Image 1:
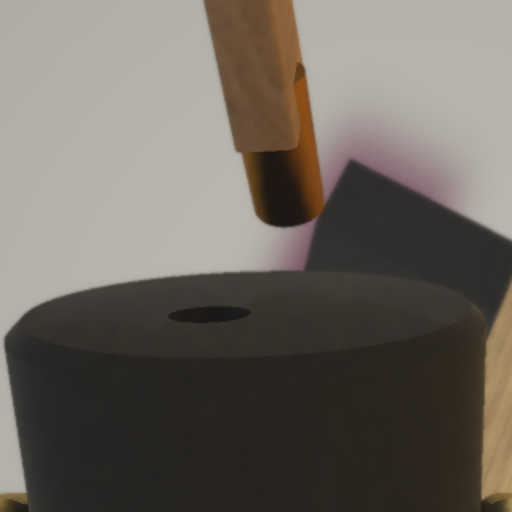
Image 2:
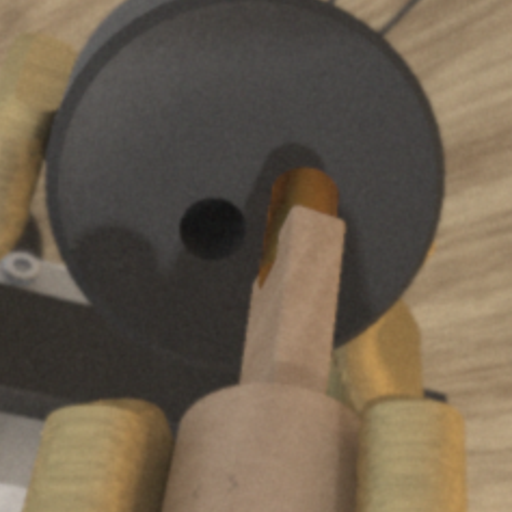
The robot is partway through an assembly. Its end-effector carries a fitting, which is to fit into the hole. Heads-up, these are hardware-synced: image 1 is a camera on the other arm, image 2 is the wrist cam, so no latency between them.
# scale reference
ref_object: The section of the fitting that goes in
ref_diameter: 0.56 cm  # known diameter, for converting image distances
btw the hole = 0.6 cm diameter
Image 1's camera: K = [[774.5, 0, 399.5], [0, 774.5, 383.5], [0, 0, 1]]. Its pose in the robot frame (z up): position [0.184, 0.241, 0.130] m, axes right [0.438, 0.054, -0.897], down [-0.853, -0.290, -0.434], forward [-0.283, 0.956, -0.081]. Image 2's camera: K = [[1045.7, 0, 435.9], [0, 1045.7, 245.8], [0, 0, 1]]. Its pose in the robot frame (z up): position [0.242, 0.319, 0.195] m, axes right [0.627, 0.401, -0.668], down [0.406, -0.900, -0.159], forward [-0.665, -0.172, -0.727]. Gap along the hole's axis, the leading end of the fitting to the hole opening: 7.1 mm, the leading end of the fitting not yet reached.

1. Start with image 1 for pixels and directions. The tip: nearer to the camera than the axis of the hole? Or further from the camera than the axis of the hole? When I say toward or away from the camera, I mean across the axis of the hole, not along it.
further
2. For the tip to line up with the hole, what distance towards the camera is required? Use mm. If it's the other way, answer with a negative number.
6.0
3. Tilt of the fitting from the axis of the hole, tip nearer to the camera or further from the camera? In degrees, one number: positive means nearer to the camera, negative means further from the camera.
-28.3
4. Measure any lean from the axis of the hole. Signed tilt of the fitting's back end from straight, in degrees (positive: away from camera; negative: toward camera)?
-28.3°
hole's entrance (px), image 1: [209, 314]
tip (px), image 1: [290, 208]
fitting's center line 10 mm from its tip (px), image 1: [267, 86]
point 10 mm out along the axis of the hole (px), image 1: [199, 172]
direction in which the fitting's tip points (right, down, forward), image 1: [0.06, 0.69, 0.72]
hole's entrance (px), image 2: [213, 229]
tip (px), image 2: [305, 191]
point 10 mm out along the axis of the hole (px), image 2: [222, 263]
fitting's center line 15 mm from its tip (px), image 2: [289, 324]
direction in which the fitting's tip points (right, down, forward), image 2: [-0.01, -0.69, 0.73]
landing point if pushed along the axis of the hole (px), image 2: [293, 172]
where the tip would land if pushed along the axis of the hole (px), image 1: [293, 296]
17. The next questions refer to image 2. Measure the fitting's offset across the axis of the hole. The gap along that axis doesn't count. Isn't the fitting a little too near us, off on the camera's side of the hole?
Yes
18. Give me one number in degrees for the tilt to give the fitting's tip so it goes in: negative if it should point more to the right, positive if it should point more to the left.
+21.3°
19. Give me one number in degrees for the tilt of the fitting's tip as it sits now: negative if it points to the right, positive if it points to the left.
-21.3°
